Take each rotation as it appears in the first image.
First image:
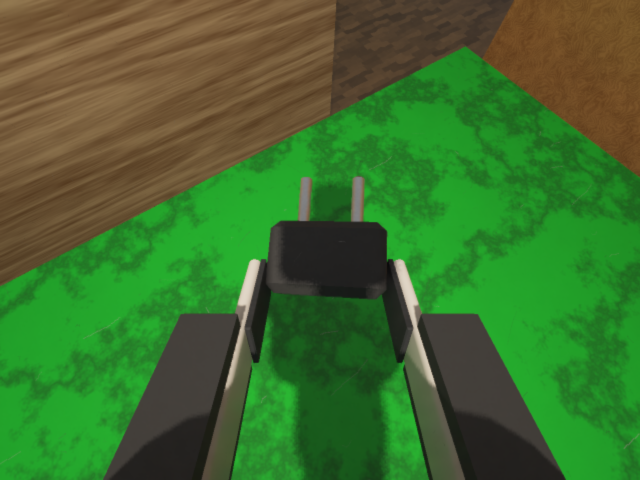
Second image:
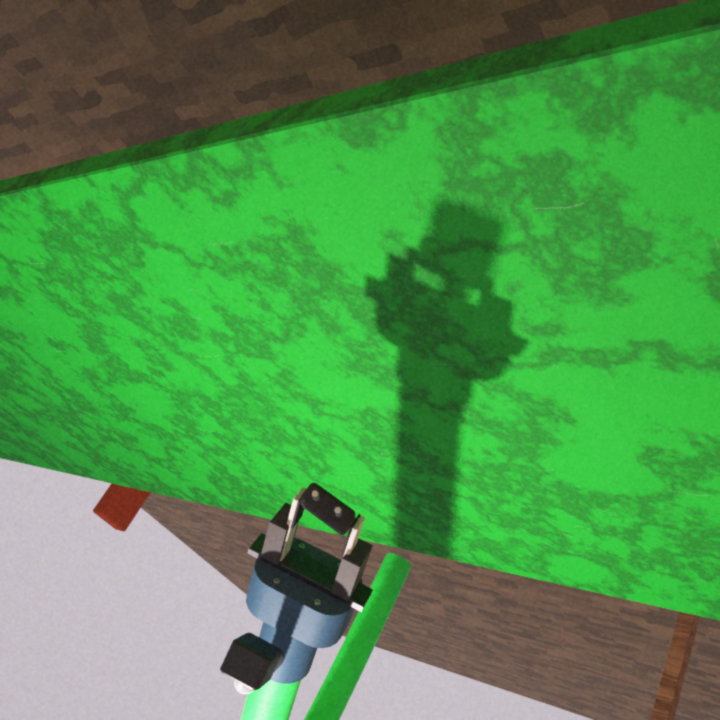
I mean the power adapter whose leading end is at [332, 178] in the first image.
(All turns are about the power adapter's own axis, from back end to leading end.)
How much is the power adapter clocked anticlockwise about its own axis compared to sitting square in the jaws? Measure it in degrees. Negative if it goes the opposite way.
+9
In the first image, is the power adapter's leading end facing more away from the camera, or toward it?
Away
